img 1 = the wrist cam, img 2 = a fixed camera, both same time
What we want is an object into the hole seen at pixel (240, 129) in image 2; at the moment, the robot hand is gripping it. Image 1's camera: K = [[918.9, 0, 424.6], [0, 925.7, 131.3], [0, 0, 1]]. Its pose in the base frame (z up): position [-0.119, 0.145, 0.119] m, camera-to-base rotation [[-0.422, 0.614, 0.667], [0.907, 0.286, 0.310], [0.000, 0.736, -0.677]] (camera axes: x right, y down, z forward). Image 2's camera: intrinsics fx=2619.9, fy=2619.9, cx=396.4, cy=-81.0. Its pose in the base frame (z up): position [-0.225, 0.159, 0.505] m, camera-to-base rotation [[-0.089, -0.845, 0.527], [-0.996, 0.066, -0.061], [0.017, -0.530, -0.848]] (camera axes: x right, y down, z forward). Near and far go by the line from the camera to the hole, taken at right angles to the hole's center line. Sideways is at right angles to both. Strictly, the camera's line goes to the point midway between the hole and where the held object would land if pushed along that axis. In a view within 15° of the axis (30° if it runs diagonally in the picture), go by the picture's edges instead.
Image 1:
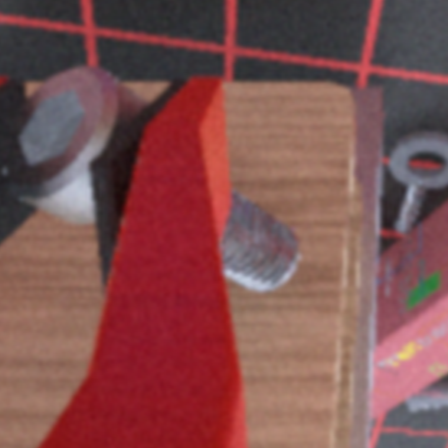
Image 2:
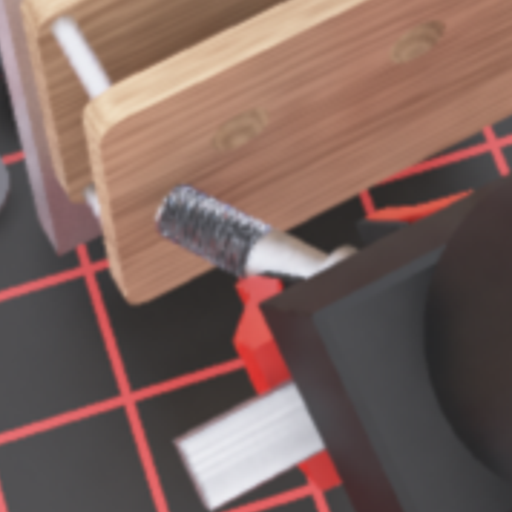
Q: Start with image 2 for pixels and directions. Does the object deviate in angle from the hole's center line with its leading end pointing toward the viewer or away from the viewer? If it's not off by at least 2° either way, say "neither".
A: Away
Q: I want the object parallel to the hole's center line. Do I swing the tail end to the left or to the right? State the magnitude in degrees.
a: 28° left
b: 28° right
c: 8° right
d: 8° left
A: a
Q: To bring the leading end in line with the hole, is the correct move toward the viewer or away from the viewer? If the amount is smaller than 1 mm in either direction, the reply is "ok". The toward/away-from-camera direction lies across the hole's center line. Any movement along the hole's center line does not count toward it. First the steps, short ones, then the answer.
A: Image 2: leading end at (172, 209), hole at (240, 129)
Image 1: leading end at (271, 258), hole at (155, 328)
Let g be the gap along the axis, d the offset away from image 2's camera, and s the offset to the right in image 2
s ≈ -19.5 mm
In image 2 it looks 6.4 mm out along the axis: 0.91 g + 0.42 d + 0.01 s = 6.4
In image 1 it looks 2.7 mm out along the axis: 0.56 g + 0.78 d + 0.26 s = 2.7
Solving: g = 4.0 mm, d = 7.1 mm
Final answer: Toward
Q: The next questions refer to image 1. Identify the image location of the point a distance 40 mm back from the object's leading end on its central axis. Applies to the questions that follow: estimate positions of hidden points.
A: (95, 152)
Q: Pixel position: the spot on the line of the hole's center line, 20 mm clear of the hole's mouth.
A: (125, 255)
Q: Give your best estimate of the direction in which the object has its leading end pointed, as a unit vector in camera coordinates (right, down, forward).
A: [0.44, 0.45, 0.78]
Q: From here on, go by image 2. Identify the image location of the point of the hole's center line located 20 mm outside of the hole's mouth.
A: (289, 209)
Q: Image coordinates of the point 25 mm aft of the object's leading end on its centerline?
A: (273, 261)
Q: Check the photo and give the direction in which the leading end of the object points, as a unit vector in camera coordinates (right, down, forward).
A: [-0.82, -0.36, 0.44]
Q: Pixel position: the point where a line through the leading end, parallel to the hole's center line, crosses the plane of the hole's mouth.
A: (163, 193)
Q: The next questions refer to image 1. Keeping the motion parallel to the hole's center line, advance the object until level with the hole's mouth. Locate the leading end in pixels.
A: (274, 271)
